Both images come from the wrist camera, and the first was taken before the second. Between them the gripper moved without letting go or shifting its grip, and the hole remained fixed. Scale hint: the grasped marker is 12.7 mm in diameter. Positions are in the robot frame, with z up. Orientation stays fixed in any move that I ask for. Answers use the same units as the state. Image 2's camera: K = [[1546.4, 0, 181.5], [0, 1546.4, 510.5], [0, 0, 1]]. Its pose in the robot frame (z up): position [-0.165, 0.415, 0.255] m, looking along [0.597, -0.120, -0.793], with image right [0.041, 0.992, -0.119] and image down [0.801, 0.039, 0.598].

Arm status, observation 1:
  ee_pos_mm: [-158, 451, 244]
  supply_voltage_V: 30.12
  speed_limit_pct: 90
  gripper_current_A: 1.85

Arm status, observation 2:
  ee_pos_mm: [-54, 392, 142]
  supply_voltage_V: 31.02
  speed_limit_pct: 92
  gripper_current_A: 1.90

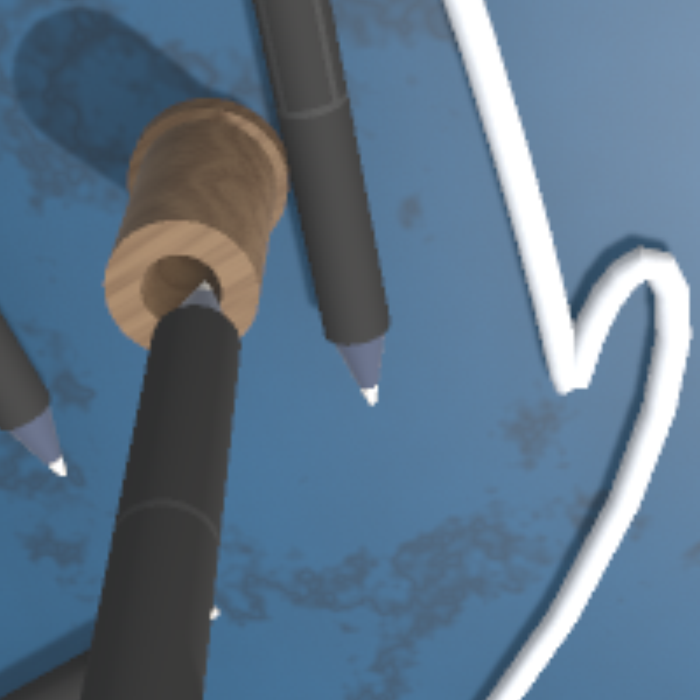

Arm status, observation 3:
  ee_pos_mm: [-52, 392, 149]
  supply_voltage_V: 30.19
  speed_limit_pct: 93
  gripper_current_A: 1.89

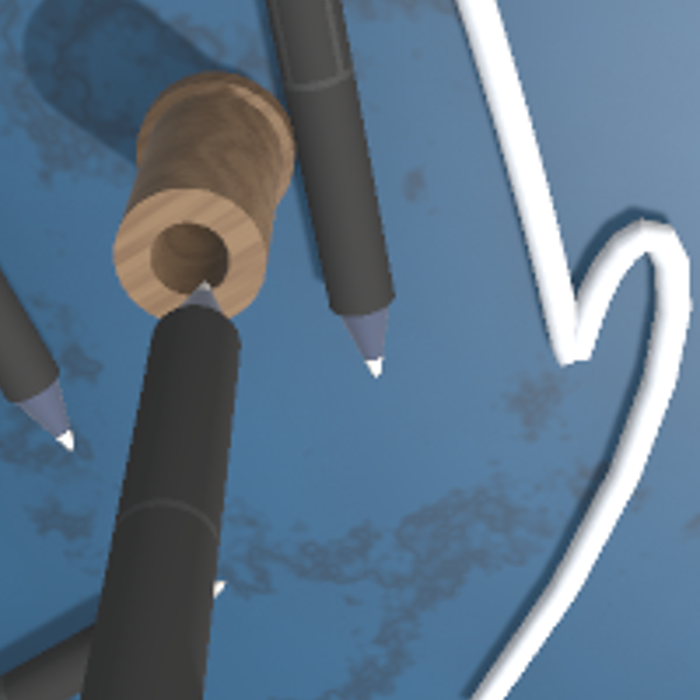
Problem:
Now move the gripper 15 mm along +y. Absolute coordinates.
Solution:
[-52, 407, 149]
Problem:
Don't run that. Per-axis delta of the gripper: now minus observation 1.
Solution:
[106, -59, -95]
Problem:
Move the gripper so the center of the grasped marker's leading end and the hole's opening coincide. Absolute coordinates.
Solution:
[-45, 387, 128]
